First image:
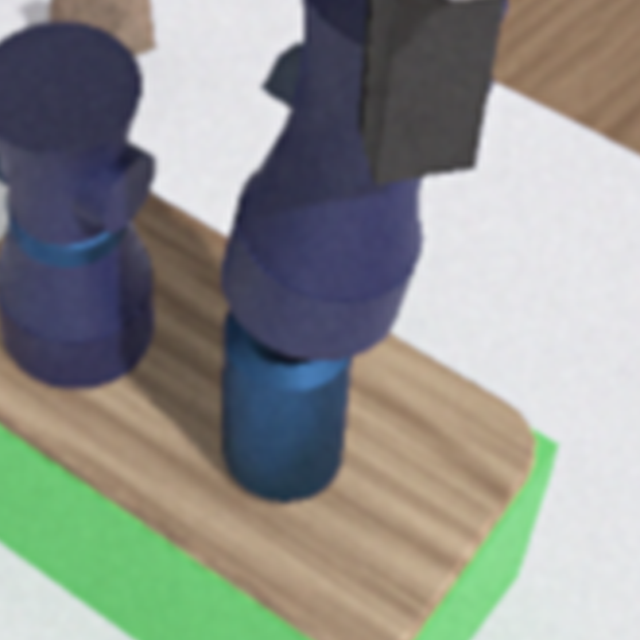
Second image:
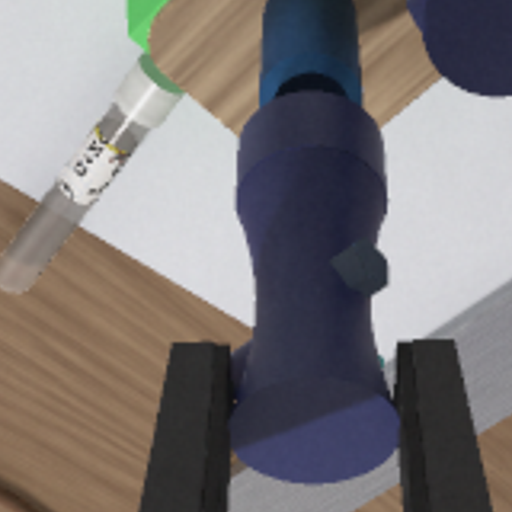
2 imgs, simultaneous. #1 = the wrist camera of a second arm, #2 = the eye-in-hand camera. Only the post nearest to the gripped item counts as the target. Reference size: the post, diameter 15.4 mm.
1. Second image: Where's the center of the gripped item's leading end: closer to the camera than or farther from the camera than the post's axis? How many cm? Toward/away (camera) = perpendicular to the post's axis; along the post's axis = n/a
farther, 0.23 cm
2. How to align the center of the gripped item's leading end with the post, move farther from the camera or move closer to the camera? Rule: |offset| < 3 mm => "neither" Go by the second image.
neither
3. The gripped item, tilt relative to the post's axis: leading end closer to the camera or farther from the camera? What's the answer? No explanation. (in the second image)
closer
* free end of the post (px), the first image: (288, 324)
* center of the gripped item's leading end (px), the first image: (310, 284)
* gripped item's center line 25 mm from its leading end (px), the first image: (352, 148)
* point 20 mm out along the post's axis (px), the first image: (293, 224)
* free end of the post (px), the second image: (311, 107)
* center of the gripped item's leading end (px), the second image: (311, 149)
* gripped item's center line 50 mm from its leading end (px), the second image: (314, 426)
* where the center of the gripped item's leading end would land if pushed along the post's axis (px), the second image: (310, 121)
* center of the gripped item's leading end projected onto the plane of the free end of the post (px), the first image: (308, 322)
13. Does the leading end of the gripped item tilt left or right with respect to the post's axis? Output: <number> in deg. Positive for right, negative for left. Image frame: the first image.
-8
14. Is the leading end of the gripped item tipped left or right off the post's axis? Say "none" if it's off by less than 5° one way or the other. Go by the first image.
left
